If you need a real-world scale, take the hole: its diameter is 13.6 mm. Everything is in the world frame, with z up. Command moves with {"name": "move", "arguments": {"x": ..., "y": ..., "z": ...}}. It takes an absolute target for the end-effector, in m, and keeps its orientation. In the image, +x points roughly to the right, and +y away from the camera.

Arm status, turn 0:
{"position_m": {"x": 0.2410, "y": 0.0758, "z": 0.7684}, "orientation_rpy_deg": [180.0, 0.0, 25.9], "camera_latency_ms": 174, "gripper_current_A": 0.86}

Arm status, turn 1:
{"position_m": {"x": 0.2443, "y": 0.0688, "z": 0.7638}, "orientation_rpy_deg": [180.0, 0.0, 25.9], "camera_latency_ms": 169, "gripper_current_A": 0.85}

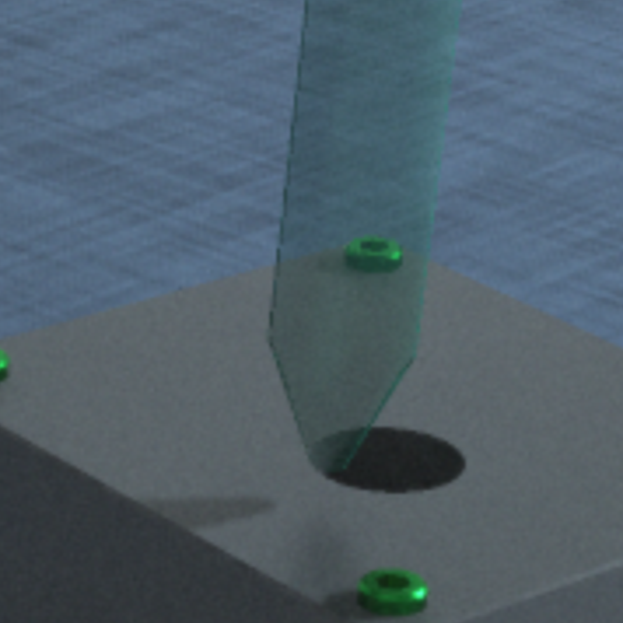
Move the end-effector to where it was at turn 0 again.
{"name": "move", "arguments": {"x": 0.2410, "y": 0.0758, "z": 0.7684}}

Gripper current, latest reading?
0.85 A

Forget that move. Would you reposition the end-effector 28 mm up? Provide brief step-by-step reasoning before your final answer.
Now at {"x": 0.2443, "y": 0.0688, "z": 0.7638}
Move by {"x": 0.0000, "y": 0.0000, "z": 0.0280}
x: 0.2443 + 0.0000 = 0.2443
y: 0.0688 + 0.0000 = 0.0688
z: 0.7638 + 0.0280 = 0.7918
So: {"name": "move", "arguments": {"x": 0.2443, "y": 0.0688, "z": 0.7918}}
